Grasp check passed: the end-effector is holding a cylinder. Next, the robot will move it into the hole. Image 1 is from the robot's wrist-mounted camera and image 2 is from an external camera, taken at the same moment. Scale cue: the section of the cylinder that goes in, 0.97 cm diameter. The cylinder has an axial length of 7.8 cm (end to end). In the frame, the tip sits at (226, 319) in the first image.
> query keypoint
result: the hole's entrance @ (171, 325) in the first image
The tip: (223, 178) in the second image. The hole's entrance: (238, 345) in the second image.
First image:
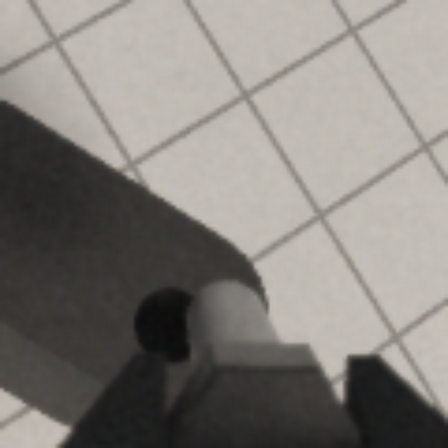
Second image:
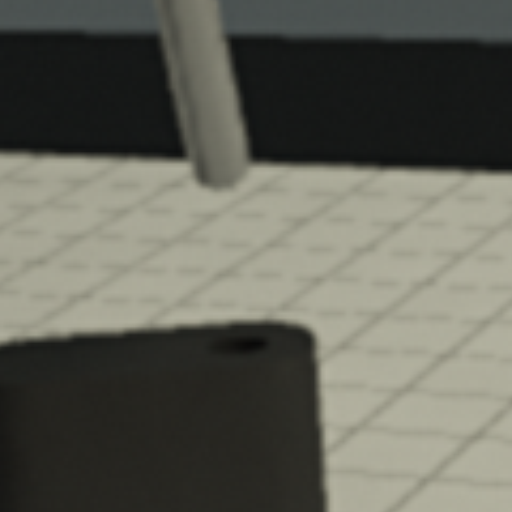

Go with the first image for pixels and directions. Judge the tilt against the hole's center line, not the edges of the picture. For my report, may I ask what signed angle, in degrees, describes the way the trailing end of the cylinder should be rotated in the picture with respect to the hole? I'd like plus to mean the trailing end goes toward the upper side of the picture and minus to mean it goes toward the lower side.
+7.9°
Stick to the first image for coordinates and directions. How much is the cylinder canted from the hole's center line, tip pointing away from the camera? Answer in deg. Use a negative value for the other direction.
+20.1
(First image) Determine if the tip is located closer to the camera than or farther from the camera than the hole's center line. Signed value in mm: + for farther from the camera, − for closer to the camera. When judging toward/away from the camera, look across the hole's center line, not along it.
-3
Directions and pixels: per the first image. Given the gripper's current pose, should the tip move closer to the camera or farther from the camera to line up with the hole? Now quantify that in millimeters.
farther, 3 mm
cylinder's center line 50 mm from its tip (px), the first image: (247, 392)
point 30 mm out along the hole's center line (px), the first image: (241, 300)
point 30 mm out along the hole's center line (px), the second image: (225, 173)
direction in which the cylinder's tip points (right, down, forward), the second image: [0.17, 0.83, 0.53]
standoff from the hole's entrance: 30 mm
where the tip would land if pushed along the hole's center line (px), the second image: (235, 350)
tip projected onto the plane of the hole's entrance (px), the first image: (157, 341)
